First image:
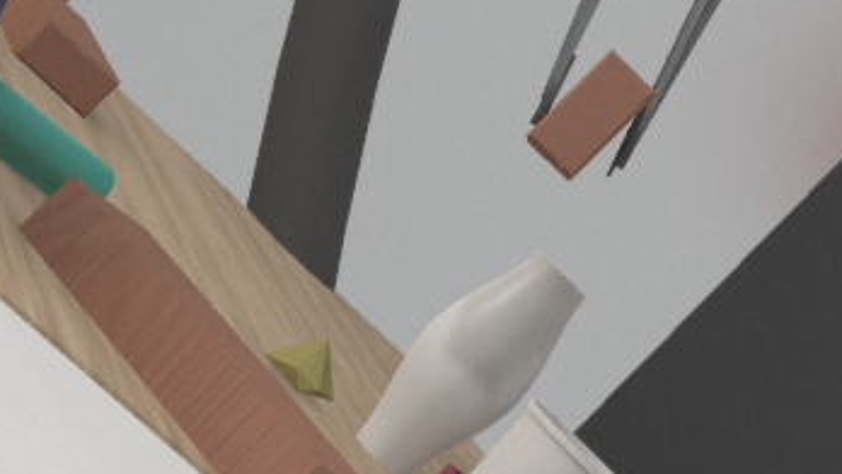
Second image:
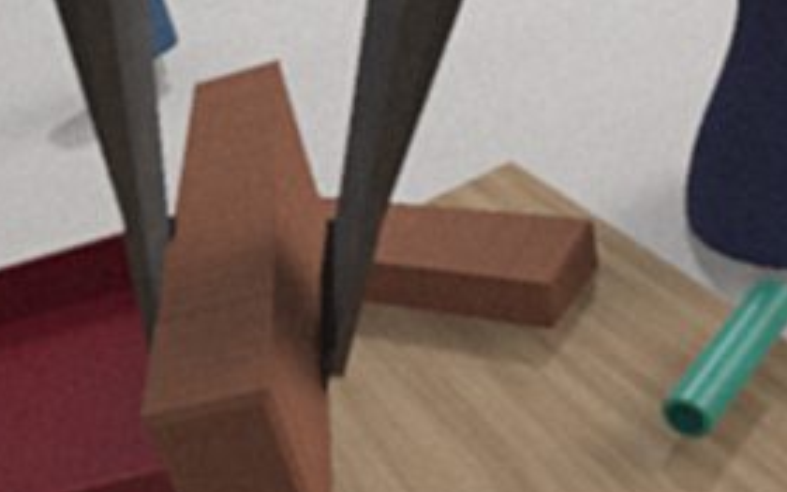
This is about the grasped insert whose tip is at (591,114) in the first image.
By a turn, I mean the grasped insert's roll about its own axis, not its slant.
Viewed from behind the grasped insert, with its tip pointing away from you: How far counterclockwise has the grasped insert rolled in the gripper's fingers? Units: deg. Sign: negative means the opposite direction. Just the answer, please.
18
